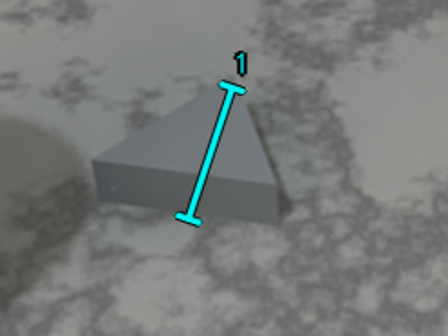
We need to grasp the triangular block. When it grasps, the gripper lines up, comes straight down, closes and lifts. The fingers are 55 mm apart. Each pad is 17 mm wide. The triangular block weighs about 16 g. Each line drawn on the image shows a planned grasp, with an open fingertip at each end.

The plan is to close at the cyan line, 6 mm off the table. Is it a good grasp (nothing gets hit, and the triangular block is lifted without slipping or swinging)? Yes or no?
Yes
